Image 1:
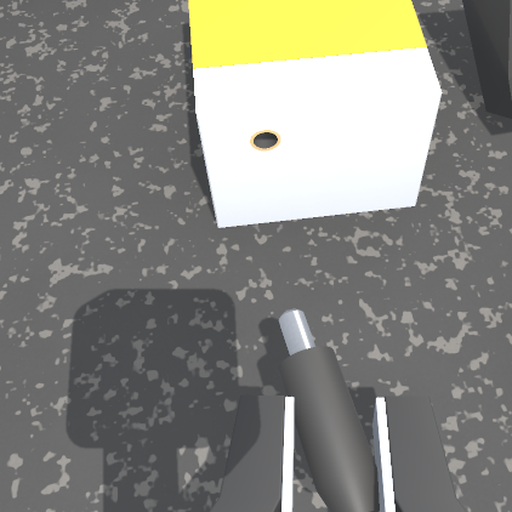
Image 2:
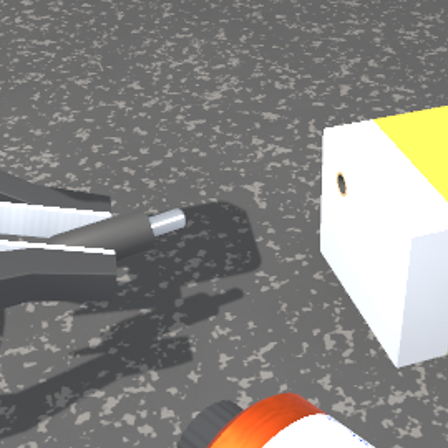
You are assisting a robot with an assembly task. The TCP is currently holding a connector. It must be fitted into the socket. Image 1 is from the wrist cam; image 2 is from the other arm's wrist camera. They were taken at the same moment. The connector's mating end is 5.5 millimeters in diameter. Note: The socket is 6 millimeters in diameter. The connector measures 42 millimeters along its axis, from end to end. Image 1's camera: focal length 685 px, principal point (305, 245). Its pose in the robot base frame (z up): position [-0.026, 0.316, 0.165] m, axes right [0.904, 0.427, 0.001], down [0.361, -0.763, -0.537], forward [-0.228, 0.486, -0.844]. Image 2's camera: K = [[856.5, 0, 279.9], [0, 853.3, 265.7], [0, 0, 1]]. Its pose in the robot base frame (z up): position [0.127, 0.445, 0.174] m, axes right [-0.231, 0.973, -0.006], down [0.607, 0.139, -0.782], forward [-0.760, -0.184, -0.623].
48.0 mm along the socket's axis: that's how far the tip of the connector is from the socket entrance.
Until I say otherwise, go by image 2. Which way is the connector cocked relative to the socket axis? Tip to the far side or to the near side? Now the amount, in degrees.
far side, 8°

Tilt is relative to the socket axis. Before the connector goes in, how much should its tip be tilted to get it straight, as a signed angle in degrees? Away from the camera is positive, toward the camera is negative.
-8°

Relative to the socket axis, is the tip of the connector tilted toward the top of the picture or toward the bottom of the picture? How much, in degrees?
up, 6°

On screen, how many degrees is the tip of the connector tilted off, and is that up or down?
6°, up
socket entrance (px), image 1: (265, 140)
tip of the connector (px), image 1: (290, 313)
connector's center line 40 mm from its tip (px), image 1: (355, 504)
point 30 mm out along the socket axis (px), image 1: (279, 242)
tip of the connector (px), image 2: (183, 216)
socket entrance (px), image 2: (341, 184)
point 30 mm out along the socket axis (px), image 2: (244, 203)
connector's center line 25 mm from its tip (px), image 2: (98, 244)
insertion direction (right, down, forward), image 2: [0.94, -0.21, 0.26]
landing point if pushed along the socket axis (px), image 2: (341, 184)
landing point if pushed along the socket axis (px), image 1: (266, 140)
